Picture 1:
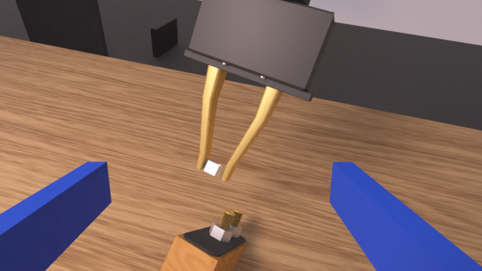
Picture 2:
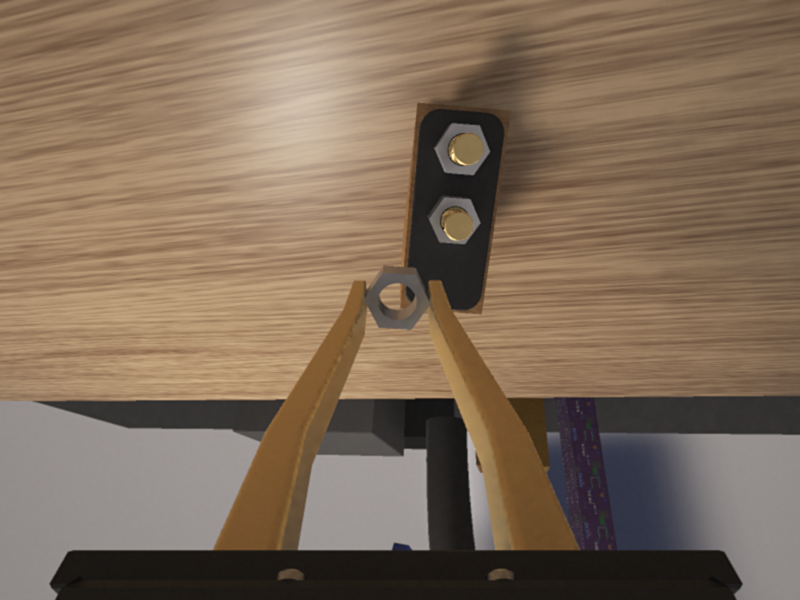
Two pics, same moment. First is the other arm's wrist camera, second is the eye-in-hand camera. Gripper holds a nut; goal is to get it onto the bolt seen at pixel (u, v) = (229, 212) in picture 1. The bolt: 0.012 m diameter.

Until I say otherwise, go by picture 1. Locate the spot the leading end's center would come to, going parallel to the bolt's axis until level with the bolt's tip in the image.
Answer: [200, 201]
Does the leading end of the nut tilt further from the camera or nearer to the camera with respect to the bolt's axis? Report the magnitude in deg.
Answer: 0.0 degrees
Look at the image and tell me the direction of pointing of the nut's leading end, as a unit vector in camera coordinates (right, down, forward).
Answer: [-0.41, 0.91, -0.07]
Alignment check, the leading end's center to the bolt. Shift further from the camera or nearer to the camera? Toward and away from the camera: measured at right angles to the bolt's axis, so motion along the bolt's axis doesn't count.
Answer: further
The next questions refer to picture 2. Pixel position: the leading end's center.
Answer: [397, 292]
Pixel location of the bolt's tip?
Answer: [459, 226]
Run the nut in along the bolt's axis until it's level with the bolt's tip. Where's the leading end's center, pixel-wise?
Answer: [397, 273]
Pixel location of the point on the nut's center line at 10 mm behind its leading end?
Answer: [397, 301]
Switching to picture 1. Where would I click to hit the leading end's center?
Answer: [213, 174]
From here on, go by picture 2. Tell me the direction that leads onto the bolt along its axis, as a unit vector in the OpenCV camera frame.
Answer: [0.00, -0.31, 0.95]
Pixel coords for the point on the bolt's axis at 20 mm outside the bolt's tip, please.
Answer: [466, 235]
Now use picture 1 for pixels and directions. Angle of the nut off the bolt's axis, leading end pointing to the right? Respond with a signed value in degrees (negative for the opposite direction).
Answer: -0.1
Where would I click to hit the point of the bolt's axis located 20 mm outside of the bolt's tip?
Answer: [238, 192]
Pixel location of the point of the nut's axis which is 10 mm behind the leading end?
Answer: [217, 164]
